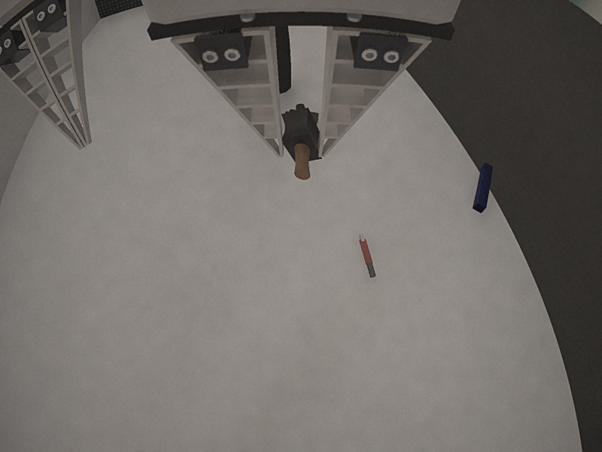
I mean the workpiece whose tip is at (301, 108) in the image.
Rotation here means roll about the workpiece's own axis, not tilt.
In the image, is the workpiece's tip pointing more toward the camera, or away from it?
away
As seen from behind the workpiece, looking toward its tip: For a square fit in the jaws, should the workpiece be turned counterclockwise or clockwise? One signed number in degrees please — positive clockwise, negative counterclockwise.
+19
